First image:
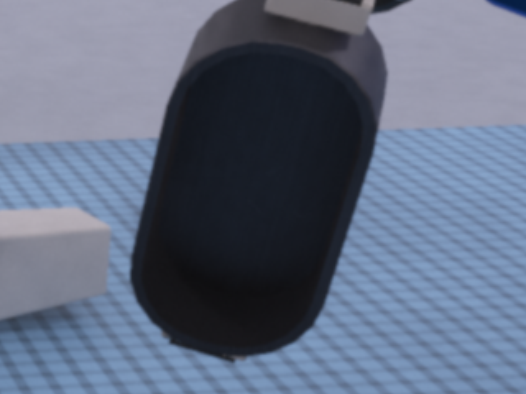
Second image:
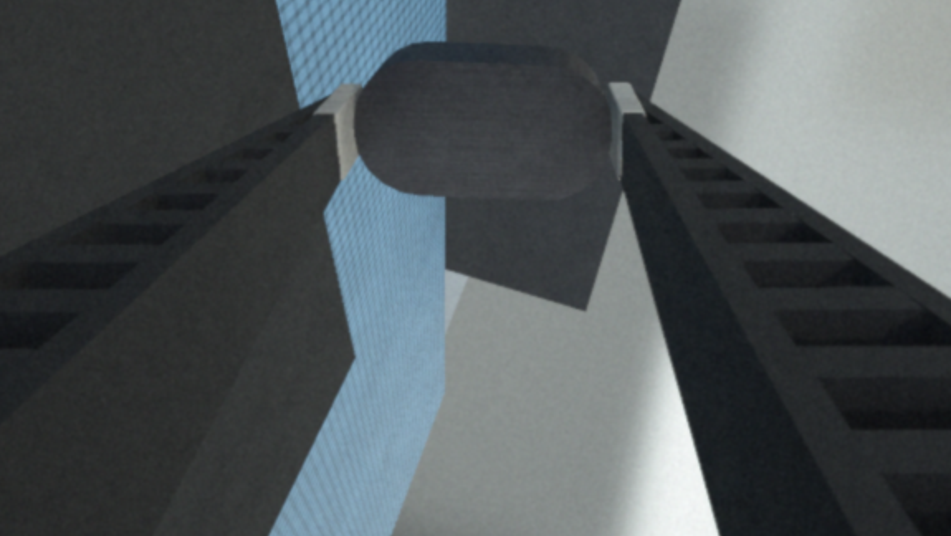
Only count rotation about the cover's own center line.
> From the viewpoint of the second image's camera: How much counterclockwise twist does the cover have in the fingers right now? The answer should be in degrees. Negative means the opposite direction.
-3
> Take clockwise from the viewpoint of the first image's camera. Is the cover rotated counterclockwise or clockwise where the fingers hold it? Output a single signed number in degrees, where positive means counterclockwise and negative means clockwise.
3
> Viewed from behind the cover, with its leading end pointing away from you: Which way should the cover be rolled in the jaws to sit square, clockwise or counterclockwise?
Counterclockwise
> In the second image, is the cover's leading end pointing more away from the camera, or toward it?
Away
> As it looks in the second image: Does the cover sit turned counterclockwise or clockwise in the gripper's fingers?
Clockwise
